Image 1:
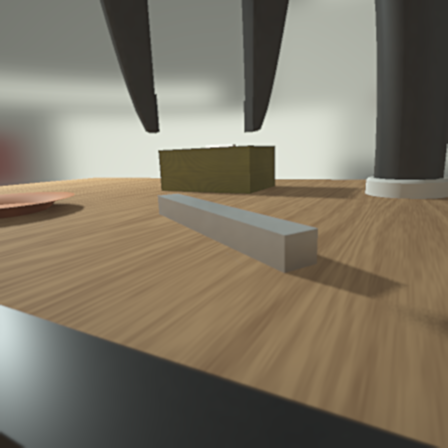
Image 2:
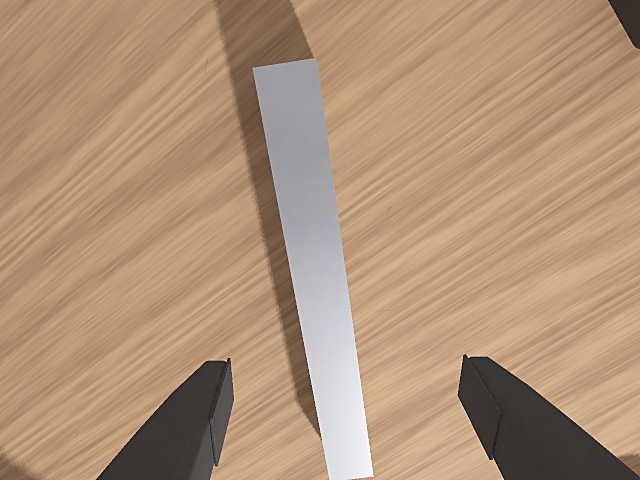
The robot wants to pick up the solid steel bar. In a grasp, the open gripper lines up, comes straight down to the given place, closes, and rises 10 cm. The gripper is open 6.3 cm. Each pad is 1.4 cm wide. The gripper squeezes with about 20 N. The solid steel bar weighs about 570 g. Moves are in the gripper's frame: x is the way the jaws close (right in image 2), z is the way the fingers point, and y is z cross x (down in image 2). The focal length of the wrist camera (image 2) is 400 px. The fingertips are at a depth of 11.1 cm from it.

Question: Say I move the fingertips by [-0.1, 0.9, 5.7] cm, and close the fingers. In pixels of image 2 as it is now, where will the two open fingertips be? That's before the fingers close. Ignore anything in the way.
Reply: [256, 305] and [407, 303]

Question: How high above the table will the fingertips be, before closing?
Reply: 1.3 cm

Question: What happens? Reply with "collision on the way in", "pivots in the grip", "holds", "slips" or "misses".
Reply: holds
